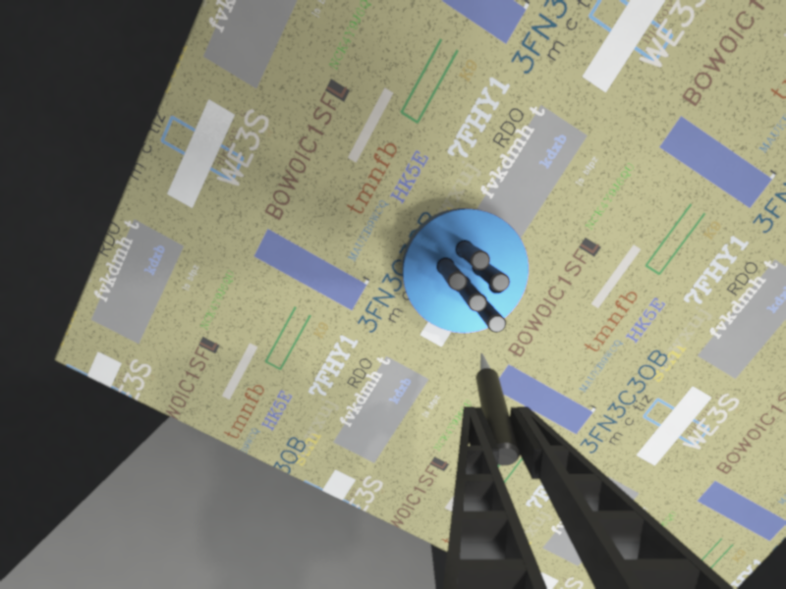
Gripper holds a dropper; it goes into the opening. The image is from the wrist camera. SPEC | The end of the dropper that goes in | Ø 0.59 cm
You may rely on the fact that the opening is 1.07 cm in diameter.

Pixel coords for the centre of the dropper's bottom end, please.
(481, 354)
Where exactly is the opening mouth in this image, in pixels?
(497, 285)
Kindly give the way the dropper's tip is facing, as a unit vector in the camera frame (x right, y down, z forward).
[0.08, -0.39, 0.92]
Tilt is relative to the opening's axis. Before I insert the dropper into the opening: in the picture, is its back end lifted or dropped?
Dropped
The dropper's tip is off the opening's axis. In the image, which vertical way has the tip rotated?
Up
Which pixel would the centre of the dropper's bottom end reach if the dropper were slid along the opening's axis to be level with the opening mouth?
(460, 316)
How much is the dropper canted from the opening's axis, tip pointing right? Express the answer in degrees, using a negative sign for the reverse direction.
5
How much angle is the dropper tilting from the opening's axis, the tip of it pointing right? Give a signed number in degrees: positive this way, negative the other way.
5
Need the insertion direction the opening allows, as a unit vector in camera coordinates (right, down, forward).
[0.00, -0.23, 0.97]
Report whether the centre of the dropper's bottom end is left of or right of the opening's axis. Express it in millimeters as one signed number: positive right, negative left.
-20.7
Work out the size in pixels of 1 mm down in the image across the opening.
1.7
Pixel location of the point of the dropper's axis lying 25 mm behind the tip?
(489, 388)
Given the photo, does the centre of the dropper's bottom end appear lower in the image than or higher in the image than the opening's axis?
Lower
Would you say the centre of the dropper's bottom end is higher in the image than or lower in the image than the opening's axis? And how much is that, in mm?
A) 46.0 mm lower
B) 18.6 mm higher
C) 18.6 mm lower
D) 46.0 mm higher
C
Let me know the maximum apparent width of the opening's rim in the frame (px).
19 px
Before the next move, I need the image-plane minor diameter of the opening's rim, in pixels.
18 px
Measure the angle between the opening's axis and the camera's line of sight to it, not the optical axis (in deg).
19°
